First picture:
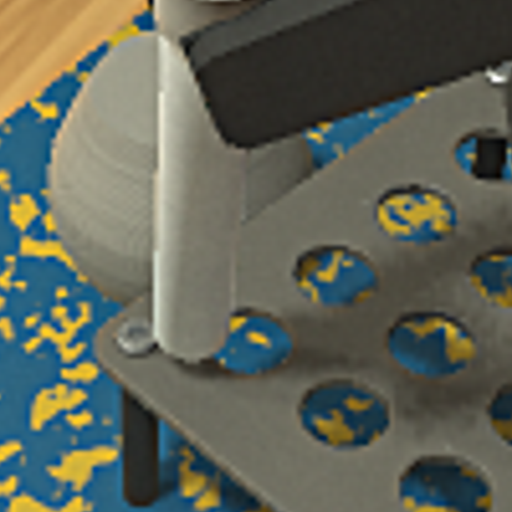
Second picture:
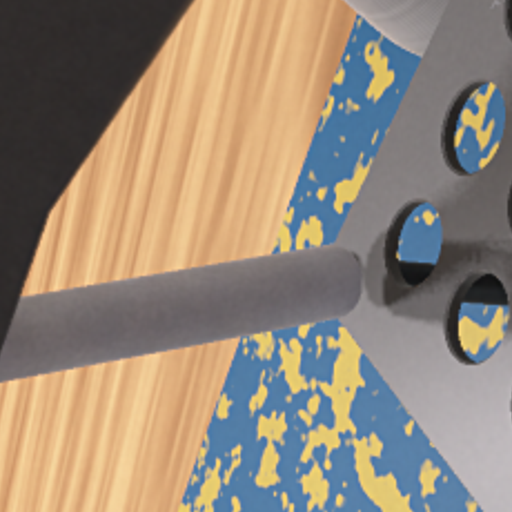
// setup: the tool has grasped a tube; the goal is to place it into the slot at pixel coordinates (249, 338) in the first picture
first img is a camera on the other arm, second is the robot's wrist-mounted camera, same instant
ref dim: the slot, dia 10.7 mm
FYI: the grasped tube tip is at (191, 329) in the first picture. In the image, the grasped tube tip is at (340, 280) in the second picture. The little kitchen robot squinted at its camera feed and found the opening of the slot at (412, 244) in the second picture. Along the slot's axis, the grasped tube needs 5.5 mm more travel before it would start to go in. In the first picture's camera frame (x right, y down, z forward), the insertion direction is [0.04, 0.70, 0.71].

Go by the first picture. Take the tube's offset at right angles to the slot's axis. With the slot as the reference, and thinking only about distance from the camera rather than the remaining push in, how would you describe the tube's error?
Closer to the camera than the target
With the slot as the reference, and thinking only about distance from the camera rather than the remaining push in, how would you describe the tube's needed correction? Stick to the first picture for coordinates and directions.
Further from the camera
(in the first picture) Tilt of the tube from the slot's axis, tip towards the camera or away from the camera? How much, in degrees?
away, 13 deg
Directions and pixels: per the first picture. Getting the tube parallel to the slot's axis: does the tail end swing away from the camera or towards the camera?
away
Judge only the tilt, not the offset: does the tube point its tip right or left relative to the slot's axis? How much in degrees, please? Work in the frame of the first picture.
left, 2 deg
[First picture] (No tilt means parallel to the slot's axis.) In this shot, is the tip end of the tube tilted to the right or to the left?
It's tilted to the left.
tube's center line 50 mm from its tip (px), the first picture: (207, 95)
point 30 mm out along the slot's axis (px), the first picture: (257, 168)
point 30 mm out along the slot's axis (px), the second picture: (201, 225)
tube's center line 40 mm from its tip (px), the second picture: (69, 329)
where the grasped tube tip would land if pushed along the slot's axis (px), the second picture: (376, 283)
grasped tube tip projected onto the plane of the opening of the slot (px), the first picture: (190, 358)
